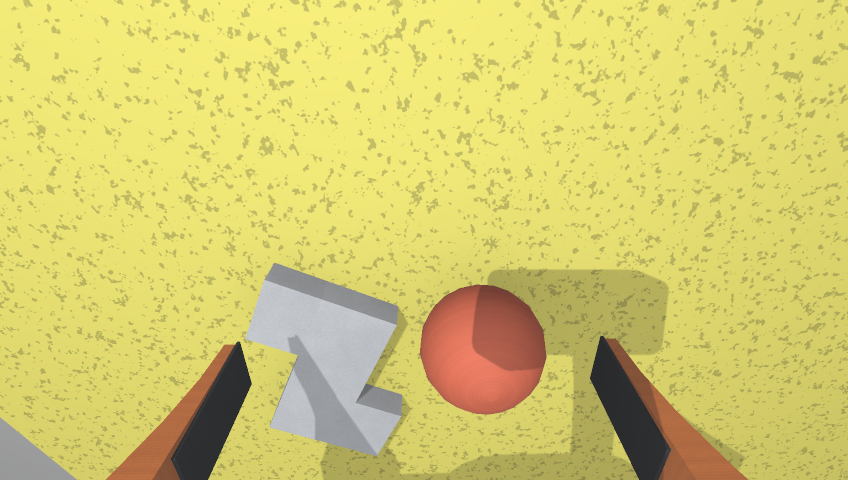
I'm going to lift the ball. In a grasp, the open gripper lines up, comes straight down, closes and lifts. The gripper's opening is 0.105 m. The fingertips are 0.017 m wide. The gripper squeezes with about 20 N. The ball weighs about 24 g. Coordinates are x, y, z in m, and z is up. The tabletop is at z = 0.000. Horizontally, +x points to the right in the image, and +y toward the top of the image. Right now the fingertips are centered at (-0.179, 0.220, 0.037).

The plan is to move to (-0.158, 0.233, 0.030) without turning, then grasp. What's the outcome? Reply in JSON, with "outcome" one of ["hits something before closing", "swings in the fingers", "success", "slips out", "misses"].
{"outcome": "slips out"}

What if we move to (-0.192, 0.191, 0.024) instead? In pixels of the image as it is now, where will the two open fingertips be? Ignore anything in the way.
(239, 397) and (530, 392)

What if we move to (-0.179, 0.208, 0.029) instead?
(263, 372) and (577, 367)
